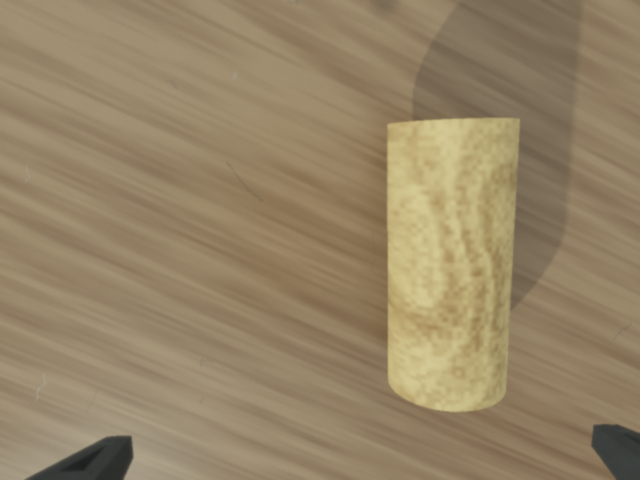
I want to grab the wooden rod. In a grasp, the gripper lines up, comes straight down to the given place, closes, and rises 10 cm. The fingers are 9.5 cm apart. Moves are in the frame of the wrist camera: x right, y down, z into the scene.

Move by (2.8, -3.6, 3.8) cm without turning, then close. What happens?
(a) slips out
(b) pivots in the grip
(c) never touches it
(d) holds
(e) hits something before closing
d

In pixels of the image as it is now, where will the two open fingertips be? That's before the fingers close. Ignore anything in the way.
(285, 261) and (614, 255)

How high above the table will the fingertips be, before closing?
2.0 cm
